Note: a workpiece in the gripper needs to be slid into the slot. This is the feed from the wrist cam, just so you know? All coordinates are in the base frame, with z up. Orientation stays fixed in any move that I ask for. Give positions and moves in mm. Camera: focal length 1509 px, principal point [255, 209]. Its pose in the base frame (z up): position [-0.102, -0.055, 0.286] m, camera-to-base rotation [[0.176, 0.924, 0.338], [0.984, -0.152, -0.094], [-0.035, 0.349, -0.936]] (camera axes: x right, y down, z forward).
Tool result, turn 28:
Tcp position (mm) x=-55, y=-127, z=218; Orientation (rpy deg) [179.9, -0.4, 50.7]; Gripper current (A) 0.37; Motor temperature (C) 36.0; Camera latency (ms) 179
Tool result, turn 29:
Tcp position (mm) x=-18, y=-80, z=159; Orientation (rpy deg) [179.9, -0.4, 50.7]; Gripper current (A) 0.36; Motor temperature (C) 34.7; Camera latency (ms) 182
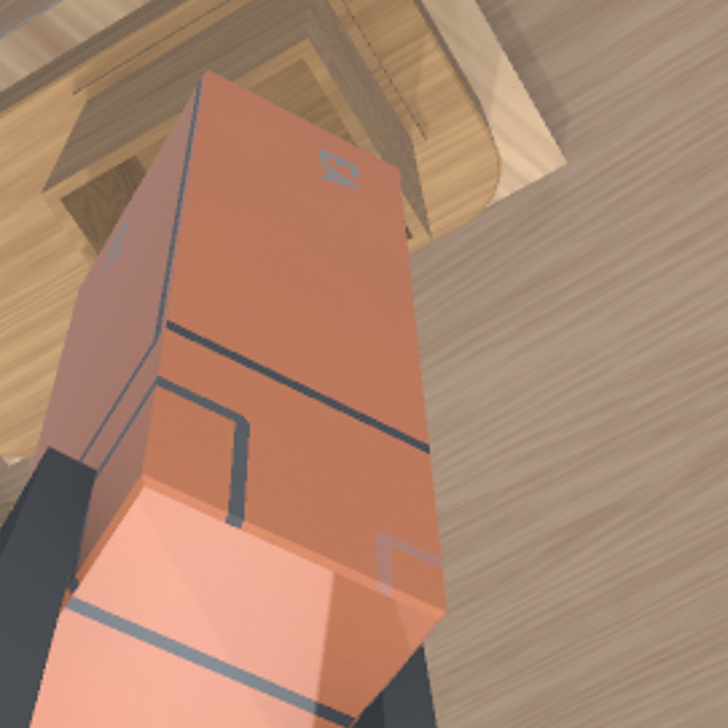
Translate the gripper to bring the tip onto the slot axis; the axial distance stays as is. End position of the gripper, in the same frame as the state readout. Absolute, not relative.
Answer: x=-18, y=-80, z=159
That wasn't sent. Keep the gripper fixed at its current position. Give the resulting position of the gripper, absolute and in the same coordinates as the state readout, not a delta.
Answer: x=-18, y=-80, z=159
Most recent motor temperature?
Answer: 34.7 C
